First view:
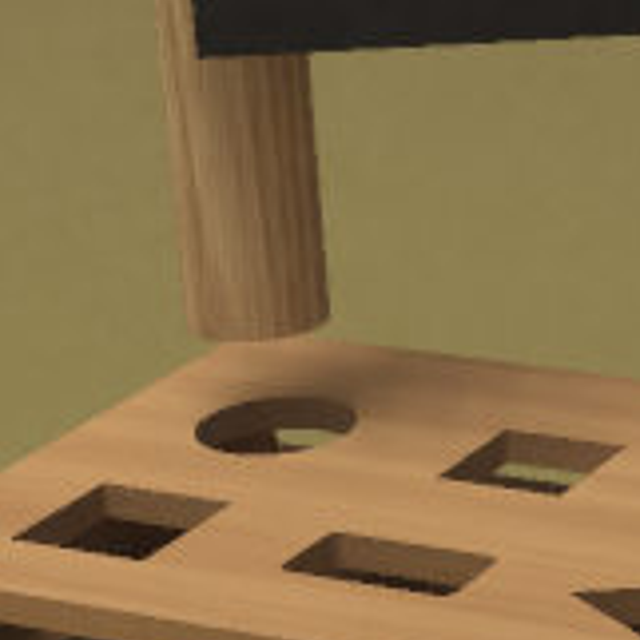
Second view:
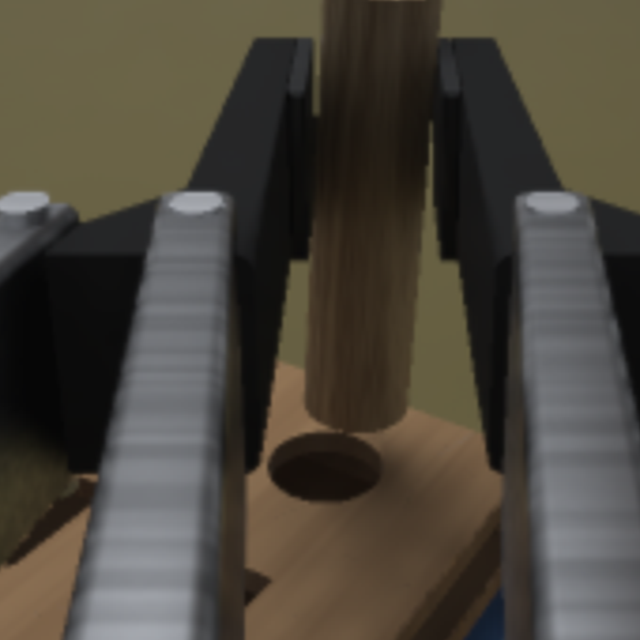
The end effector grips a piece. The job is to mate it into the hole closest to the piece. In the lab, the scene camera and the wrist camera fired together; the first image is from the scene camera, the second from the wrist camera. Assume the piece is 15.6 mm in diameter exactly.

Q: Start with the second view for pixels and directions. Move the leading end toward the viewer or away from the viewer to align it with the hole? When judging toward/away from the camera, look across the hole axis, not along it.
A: Toward
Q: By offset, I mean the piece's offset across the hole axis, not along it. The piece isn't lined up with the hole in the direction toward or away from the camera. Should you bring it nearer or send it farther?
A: Nearer
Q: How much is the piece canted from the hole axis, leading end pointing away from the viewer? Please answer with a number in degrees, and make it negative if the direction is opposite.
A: 0
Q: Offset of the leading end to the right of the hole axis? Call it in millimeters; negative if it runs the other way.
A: 4
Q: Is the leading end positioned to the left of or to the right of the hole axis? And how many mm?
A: 4 mm right
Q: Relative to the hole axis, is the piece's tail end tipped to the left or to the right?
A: Right
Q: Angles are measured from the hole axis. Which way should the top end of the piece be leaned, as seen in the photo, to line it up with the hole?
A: Left
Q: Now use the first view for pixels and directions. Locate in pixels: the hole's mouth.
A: (276, 425)
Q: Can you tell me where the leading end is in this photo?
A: (257, 320)
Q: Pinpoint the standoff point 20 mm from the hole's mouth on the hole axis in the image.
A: (260, 248)
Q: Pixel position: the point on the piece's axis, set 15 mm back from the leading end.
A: (245, 186)
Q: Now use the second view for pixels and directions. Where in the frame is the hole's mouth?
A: (325, 465)
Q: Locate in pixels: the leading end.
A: (355, 402)
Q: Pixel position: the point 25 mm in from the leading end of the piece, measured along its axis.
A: (365, 252)
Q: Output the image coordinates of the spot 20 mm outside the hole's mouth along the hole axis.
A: (327, 351)
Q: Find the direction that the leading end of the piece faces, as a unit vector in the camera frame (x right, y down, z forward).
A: [-0.06, 0.93, 0.36]
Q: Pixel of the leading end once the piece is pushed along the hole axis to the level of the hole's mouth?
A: (354, 461)
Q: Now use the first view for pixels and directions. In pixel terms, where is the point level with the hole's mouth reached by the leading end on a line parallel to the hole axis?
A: (266, 412)
